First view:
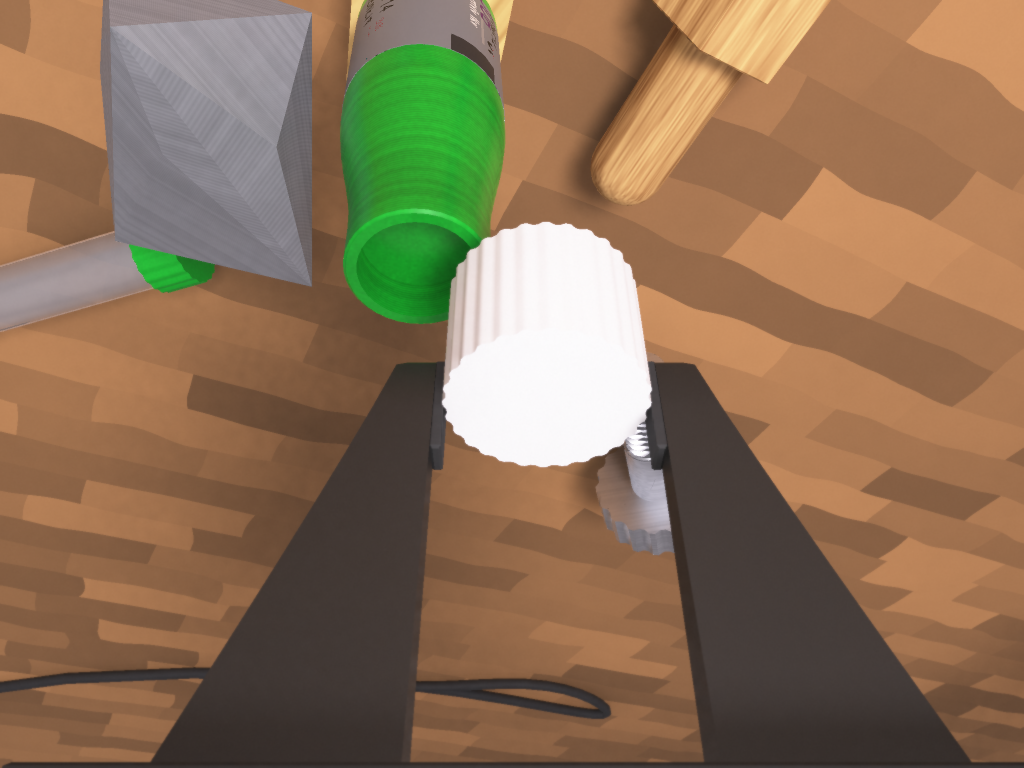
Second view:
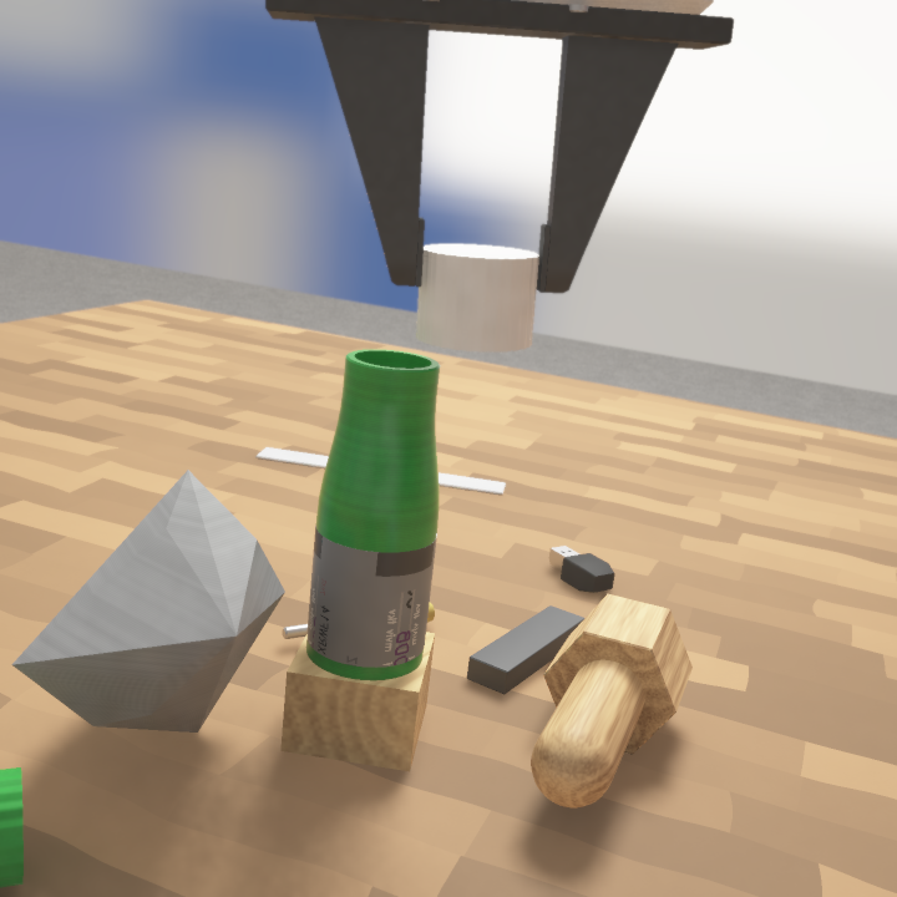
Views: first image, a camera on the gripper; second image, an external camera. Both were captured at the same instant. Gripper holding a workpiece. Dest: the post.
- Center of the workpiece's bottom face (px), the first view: (542, 297)
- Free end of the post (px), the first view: (417, 271)
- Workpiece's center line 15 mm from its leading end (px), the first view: (545, 364)
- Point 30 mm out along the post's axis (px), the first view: (412, 407)
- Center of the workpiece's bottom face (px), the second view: (473, 340)
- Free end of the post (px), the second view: (393, 359)
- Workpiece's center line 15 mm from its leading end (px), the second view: (477, 282)
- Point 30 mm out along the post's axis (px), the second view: (404, 243)
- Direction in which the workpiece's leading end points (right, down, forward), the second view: [-0.06, 0.96, 0.28]
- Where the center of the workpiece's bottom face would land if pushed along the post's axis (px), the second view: (470, 366)
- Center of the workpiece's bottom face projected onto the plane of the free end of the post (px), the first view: (539, 269)

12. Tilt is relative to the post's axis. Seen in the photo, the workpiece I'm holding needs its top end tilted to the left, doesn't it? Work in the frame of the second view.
No

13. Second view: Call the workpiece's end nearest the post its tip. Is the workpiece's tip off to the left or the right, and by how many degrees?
The right, 2.7°

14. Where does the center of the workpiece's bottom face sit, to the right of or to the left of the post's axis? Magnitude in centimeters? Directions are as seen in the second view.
2.04 cm right

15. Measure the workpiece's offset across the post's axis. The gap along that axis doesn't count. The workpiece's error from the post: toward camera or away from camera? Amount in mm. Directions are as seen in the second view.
Away from camera, 1.7 mm.

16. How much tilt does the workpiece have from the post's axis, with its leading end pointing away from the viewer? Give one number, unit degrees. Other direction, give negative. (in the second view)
0.2

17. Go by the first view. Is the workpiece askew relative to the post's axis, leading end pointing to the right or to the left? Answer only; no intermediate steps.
Right

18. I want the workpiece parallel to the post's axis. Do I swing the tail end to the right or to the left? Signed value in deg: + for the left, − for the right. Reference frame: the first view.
-2.8
